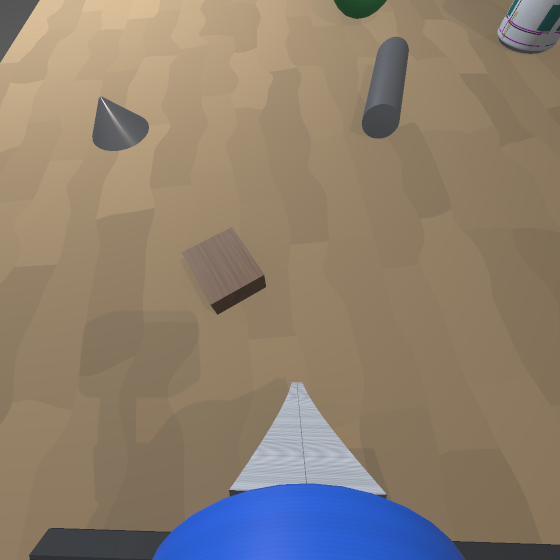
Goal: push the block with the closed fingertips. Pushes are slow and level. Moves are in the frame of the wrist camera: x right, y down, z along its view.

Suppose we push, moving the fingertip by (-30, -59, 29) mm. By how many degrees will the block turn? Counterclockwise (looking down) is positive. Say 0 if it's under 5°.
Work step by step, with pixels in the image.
The push goes from (296, 397) to (240, 270).
In the image, it goes mostly up.
The center of mass is at (224, 270).
The push's line passes right of the center of mass.
Pushing up, right of the center of mass, turns it counterclockwise.
Answer: 21
